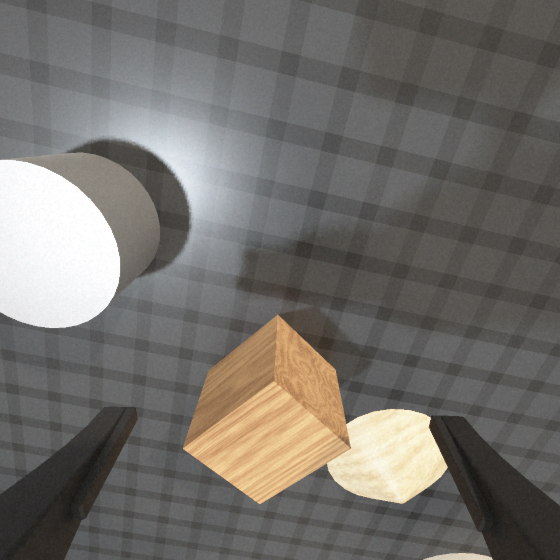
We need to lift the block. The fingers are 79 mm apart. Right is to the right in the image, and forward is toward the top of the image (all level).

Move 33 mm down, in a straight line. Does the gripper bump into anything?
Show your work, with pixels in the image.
Path of the gripper's tip: (282, 416) to (283, 347)
Height above the table: 70 mm to 37 mm
Nothing is in the way.
Answer: No

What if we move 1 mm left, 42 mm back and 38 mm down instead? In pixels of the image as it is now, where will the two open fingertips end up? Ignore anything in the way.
(187, 421) and (376, 426)

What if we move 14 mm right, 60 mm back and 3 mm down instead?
(208, 538) and (436, 546)
